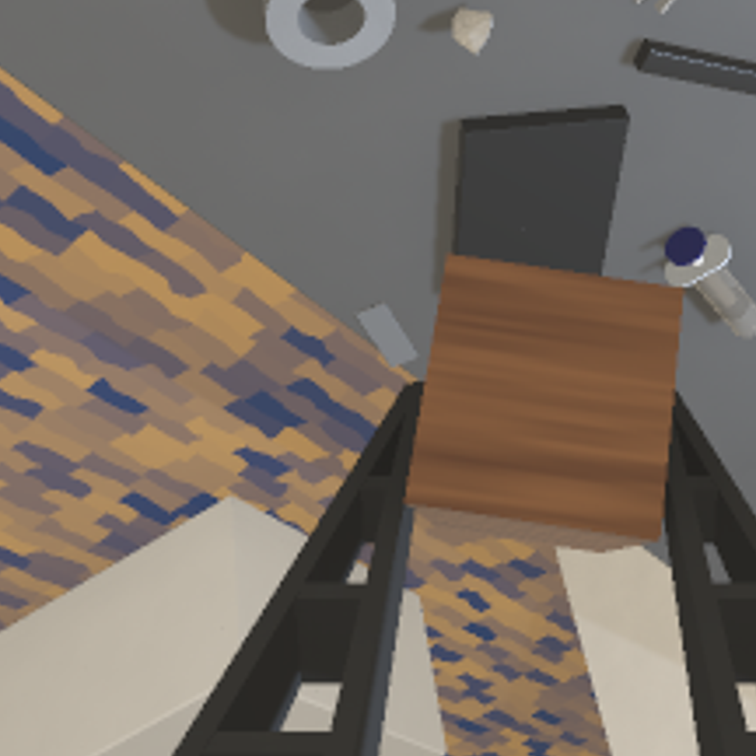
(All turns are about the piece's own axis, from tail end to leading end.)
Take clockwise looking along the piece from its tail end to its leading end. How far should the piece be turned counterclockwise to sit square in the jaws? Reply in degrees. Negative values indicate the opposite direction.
+8
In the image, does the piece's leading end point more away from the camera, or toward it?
away
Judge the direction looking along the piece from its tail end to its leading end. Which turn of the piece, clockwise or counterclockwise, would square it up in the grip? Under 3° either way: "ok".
counterclockwise
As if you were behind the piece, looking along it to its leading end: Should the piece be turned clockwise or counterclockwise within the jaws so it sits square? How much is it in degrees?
counterclockwise, 8°
